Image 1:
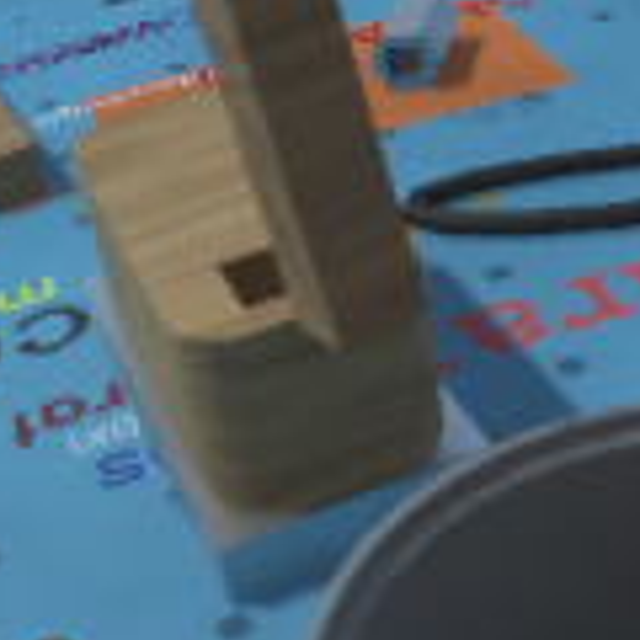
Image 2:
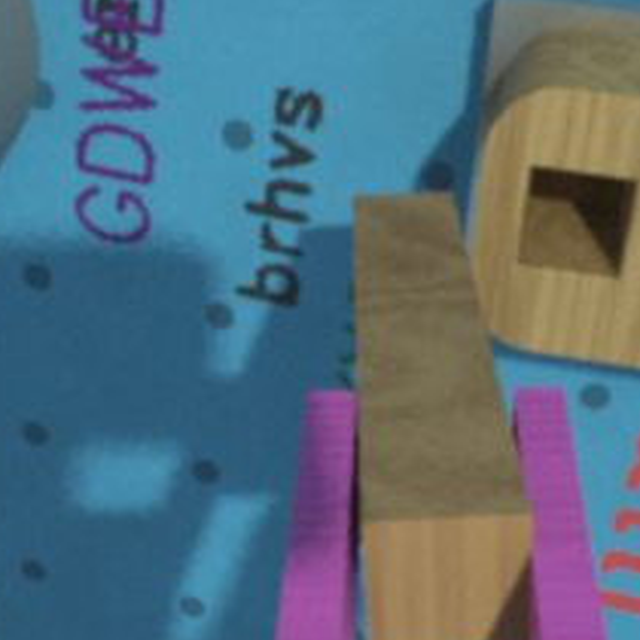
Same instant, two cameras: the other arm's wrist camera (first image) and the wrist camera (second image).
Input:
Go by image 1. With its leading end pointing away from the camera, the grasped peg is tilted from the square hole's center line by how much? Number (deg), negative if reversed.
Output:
-9

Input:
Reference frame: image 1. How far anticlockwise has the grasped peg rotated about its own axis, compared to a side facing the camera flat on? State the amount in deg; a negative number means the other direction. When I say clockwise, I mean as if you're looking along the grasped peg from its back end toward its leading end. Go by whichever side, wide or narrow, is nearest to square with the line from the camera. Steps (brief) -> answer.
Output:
Across its leading end, its midline runs from [320, 339] to [407, 296]
Square to the camera, that would run from [316, 334] to [412, 301]
So it's rolled about 20° anticlockwise
So: 20

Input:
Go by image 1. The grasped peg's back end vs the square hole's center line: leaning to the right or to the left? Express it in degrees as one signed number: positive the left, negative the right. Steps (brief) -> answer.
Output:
Leading end at [364, 317]
30 mm back along its center line: [286, 75]
If it were straight, that would be at [325, 80]
The difference has a component of 37.1 px to the left
At about 9.45 px/mm, that's 37.1 / 9.45 = 3.9 mm
Its back end leans asin(3.9 / 30) = 7° that way, so its leading end points to the right
So: 7

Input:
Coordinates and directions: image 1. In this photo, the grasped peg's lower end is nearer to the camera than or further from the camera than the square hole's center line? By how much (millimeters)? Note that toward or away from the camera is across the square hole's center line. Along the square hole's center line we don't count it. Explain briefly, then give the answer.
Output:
Image 1: leading end at [364, 317], square hole at [277, 270]
Image 2: leading end at [403, 241], square hole at [575, 224]
Let g be the gap along the axis, d the offset away from image 1's camera, and s the offset to the right in image 1
s ≈ 9.2 mm
In image 1 it looks -7.4 mm out along the axis: 0.86 g + 0.5 d - 0.01 s = -7.4
In image 2 it looks -19.9 mm across the axis (right is positive): 0.95 d - 0.3 s = -19.9
Solving: g = 2.0 mm, d = -18.0 mm
So: 18.0 mm nearer

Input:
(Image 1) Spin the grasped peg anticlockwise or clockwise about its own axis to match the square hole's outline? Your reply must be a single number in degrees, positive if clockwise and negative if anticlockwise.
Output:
7

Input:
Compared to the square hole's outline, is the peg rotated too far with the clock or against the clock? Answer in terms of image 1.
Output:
against
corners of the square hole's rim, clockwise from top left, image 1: [216, 264], [307, 234], [340, 276], [245, 309]
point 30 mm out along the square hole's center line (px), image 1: [235, 51]
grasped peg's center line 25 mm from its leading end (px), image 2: [414, 321]
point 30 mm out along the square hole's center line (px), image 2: [562, 339]
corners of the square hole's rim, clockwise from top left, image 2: [529, 166], [638, 181], [618, 280], [515, 264]
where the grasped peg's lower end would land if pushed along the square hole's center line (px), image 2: [406, 234]
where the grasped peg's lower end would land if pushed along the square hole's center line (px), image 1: [366, 332]
